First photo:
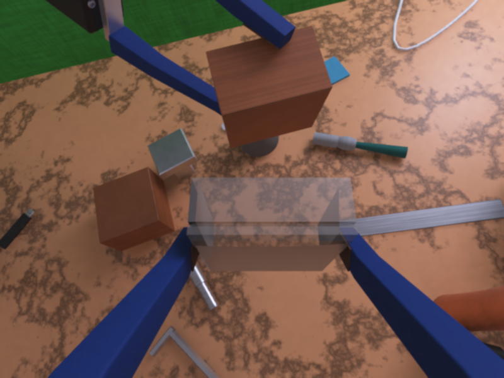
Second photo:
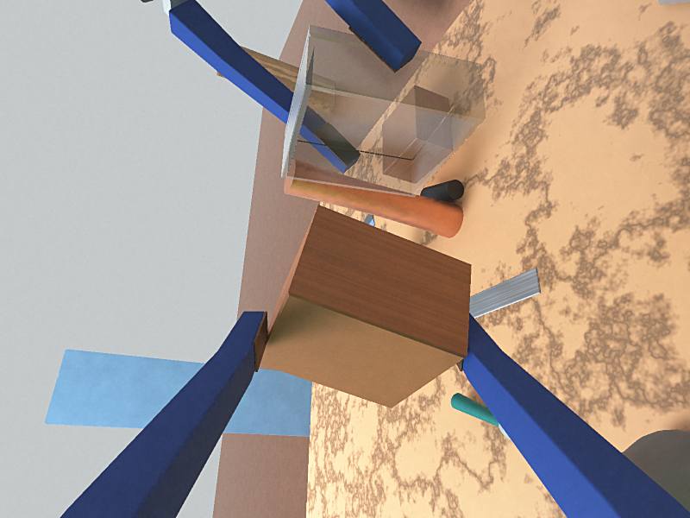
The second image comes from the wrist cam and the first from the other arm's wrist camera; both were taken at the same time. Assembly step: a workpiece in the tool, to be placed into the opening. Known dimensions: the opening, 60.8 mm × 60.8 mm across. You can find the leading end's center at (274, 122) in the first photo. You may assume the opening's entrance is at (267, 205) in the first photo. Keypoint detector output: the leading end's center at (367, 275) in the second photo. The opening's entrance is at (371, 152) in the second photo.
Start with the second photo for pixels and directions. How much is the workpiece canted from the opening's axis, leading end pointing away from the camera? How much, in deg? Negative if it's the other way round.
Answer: 19
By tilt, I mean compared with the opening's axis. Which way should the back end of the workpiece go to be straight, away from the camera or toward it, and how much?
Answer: Away from the camera, 19 degrees.
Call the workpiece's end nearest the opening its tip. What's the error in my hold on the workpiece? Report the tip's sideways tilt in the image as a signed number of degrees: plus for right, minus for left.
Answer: 10°
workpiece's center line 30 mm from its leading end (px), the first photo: (260, 75)
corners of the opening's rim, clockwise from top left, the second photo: (311, 89), (476, 121), (411, 194), (287, 176)
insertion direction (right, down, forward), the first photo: [0.00, 0.91, -0.42]
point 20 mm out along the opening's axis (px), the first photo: (267, 170)
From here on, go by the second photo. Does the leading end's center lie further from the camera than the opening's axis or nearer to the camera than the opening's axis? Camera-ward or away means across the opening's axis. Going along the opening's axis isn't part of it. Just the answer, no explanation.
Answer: further
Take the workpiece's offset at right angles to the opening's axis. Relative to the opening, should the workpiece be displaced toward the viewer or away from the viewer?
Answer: Toward the viewer
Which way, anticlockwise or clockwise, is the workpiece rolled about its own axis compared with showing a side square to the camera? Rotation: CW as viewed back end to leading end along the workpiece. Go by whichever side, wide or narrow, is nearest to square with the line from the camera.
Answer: clockwise
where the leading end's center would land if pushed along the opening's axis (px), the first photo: (277, 206)
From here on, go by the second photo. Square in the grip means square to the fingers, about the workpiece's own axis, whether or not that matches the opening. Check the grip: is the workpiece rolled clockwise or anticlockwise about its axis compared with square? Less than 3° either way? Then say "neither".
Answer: clockwise
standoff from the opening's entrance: 51.3 mm
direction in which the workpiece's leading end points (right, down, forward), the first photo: [0.26, 0.95, -0.16]
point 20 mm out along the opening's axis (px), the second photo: (370, 196)
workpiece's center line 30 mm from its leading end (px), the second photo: (352, 345)
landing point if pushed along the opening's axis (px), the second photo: (369, 158)
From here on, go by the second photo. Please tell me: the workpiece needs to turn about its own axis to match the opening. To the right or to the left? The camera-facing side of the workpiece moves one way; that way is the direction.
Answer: left
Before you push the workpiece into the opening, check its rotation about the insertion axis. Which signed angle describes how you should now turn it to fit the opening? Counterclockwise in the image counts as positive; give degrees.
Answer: +2°
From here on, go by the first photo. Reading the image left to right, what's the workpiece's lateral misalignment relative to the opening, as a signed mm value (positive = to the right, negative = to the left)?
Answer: +4.8 mm
